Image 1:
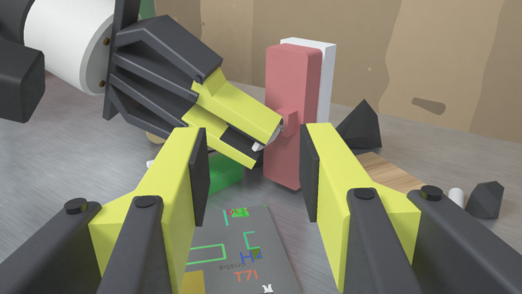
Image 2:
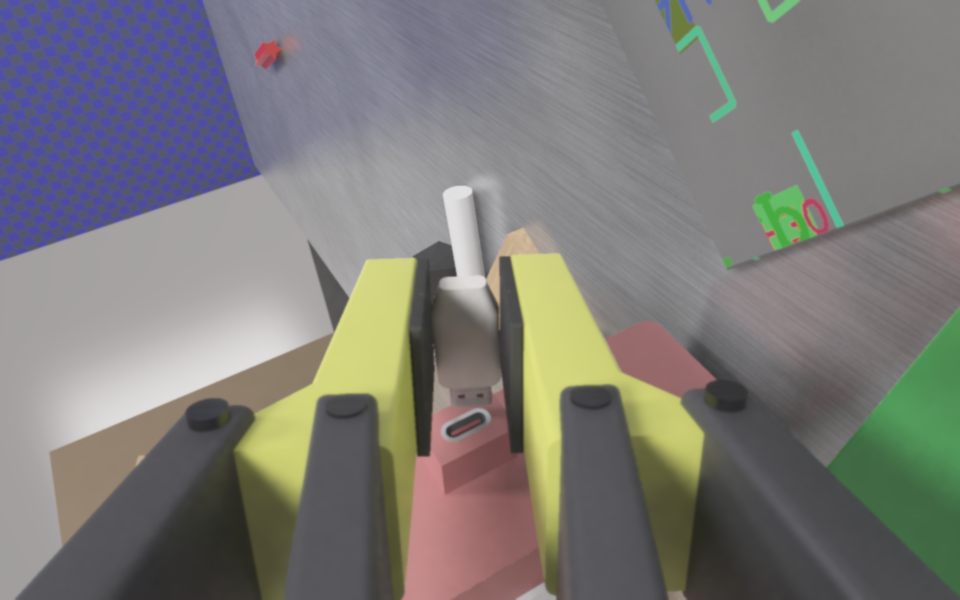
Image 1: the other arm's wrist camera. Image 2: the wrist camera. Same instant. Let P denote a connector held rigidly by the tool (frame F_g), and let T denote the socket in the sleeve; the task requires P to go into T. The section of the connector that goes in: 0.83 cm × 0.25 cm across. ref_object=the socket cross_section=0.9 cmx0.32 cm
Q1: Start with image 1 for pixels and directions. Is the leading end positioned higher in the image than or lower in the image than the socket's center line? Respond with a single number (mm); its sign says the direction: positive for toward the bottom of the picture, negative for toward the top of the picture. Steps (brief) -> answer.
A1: Leading end at (280, 129), socket at (281, 123)
Gap along the axis ≈ 3.7 mm
Pushed straight in, it lands at (283, 127)
Its miss has a component of 4.2 px toward the bottom of the picture
Scale that way ≈ 1.4 px/mm
Offset = 4.2 / 1.4 = 3.0 mm
Final answer: +3.0
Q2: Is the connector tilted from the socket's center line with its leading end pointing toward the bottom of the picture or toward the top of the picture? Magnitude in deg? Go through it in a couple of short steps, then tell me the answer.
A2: Leading end at (280, 129)
30 mm back along its center line: (256, 146)
If it were straight, that would be at (252, 143)
The difference has a component of 4.5 px toward the bottom of the picture
At about 1.54 px/mm, that's 4.5 / 1.54 = 2.9 mm
Its back end leans asin(2.9 / 30) = 6° that way, so its leading end points toward the top of the picture
Final answer: 6° up
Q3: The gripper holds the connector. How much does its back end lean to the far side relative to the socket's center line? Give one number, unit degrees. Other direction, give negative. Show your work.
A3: If it were straight, the connector would be seen about 43° from end-on
It's seen about 39° from end-on
Its back end leans 43 - 39 = 4° to the near side, so its leading end points to the far side
Final answer: -4
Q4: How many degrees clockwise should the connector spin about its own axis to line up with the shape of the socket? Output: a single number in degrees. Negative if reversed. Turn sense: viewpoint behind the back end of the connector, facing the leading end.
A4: -28
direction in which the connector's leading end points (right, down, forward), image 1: [0.55, -0.40, 0.73]
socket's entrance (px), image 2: (465, 424)
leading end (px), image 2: (471, 402)
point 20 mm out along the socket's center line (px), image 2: (462, 362)
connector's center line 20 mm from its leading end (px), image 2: (465, 328)
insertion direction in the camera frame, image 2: [0.02, 0.69, 0.72]
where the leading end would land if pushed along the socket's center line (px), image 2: (472, 413)
